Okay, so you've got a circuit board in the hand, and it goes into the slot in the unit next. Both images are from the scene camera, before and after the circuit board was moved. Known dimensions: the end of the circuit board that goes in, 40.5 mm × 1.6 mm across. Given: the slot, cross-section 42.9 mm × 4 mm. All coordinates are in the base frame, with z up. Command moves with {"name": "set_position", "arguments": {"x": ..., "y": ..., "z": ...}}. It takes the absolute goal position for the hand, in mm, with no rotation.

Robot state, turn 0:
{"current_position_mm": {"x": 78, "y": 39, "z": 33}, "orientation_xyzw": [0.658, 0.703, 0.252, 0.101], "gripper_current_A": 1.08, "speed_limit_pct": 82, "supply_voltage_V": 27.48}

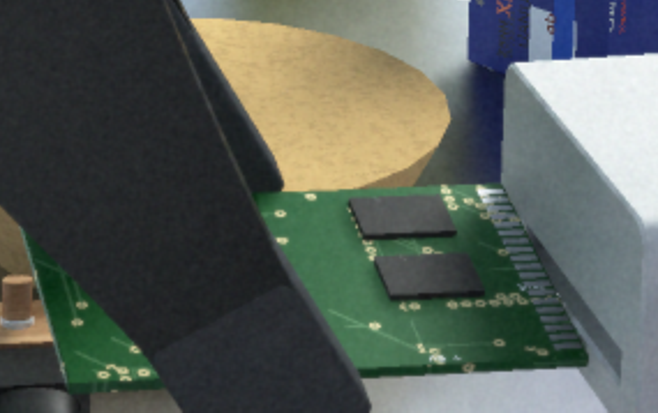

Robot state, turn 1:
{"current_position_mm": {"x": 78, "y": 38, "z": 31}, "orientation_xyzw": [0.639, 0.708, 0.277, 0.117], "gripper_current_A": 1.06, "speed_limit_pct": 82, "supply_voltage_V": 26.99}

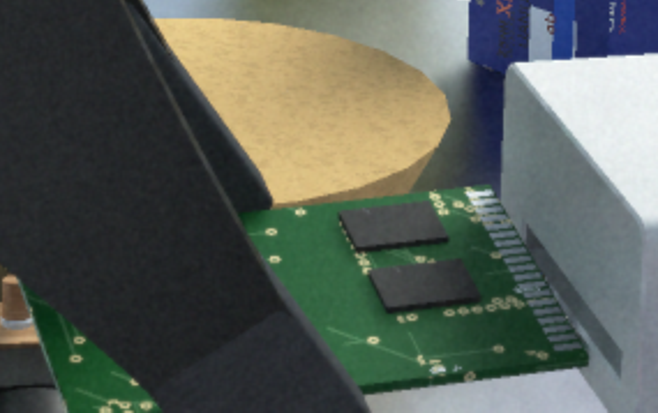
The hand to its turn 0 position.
{"name": "set_position", "arguments": {"x": 78, "y": 39, "z": 33}}
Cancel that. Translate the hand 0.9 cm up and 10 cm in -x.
{"name": "set_position", "arguments": {"x": -22, "y": 38, "z": 40}}
